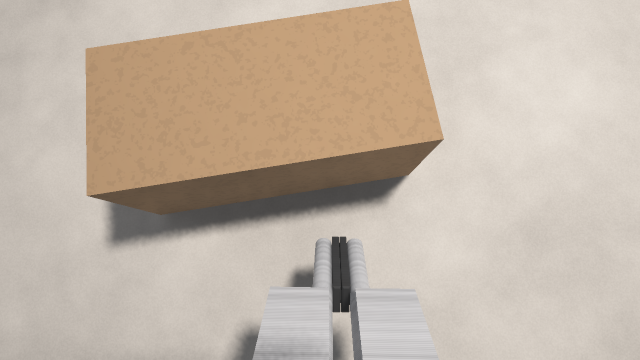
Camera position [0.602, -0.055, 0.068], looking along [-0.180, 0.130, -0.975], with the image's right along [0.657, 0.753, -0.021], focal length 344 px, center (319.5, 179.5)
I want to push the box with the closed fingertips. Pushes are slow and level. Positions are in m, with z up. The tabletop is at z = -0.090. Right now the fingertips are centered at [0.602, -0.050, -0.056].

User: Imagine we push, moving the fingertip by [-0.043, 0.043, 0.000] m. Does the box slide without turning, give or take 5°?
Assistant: No.
